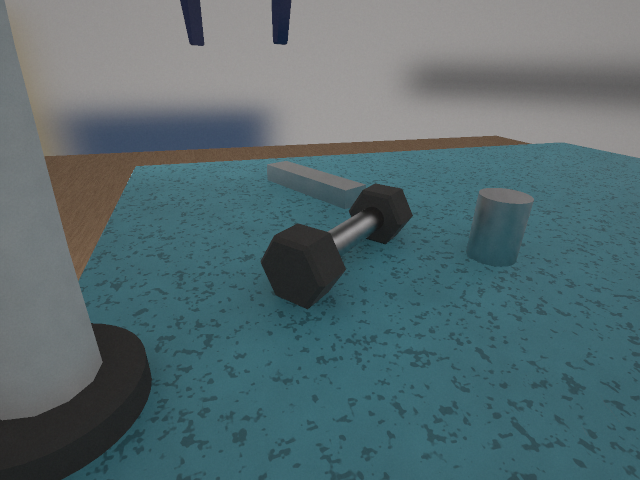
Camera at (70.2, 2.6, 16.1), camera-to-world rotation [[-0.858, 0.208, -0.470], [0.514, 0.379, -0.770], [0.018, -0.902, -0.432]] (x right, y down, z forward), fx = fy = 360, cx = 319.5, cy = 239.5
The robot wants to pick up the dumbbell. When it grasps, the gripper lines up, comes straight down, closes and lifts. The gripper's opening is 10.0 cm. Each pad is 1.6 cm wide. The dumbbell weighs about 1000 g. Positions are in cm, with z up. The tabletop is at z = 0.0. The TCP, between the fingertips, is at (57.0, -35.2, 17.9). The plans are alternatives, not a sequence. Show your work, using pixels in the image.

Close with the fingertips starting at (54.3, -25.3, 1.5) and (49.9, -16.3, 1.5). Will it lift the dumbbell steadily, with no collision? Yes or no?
Open fingertips: (309, 232) and (407, 260)
Their height above the table: 1.5 cm
Way in: clear.
The fingers overlap it by 2.3 cm from their tips.
Width at the pads: 2.4 cm
Once gripped, the pads press on it head-on.
Weight: about 1000 g
Center of mass: (347, 235), 0.6 cm horizontally from the middle of where it's gripped
The pads can hold that.
Answer: Yes

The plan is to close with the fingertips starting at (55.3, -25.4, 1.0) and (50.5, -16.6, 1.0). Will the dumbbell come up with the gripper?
Open fingertips: (300, 237) and (399, 264)
Their height above the table: 1.0 cm
Way in: clear.
The fingers overlap it by 2.7 cm from their tips.
Width at the pads: 2.4 cm
Once gripped, the pads press on it head-on.
Weight: about 1000 g
Center of mass: (347, 235), 0.1 cm horizontally from the middle of where it's gripped
The pads can hold that.
Answer: Yes
